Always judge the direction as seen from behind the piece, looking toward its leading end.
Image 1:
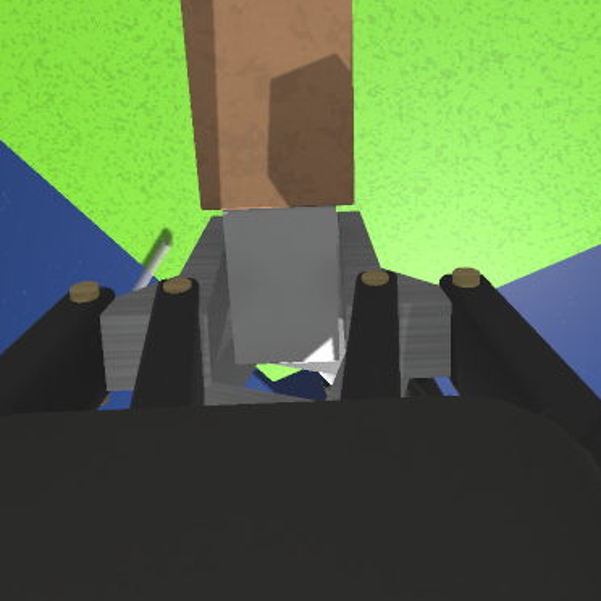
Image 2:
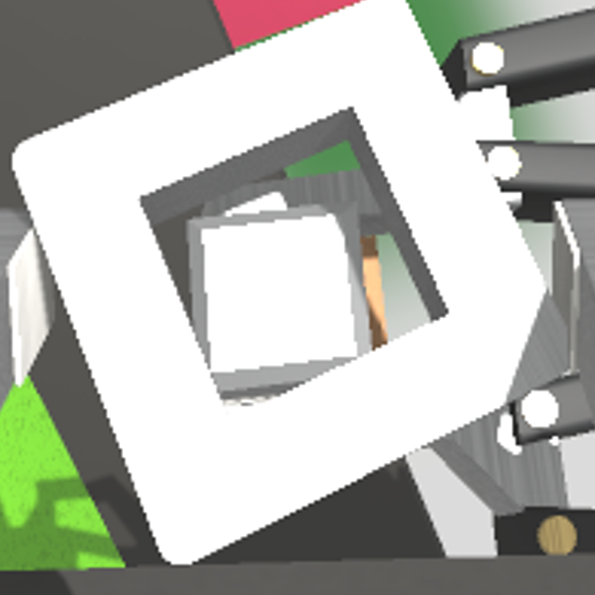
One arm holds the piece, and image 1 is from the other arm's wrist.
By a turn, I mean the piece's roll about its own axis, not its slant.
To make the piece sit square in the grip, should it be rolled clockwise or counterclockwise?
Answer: clockwise
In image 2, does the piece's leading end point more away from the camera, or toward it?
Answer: away
